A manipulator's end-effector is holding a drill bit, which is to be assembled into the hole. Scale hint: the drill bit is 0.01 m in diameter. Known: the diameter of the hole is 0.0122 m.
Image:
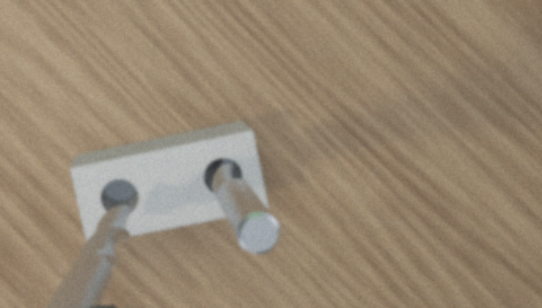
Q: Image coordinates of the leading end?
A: (119, 219)
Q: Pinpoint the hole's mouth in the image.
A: (119, 197)
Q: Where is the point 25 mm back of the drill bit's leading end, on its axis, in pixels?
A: (107, 242)
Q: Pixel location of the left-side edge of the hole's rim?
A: (100, 197)
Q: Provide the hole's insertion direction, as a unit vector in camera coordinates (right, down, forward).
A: [0.08, -0.10, 0.99]
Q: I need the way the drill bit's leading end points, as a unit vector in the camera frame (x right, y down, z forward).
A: [0.20, -0.10, 0.97]
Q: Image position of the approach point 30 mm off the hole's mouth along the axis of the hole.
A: (118, 220)
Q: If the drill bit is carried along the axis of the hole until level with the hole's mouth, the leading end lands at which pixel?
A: (120, 207)
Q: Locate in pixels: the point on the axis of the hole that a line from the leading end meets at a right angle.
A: (119, 209)
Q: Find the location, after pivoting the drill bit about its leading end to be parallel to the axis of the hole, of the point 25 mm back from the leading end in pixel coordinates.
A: (119, 242)
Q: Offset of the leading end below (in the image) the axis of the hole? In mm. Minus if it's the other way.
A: 3.0
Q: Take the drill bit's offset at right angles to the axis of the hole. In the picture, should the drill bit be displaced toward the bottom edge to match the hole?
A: No
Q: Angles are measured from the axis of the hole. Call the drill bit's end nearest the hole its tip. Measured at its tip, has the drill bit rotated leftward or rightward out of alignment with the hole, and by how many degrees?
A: Rightward, 7°
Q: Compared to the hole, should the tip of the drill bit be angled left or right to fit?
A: Left.
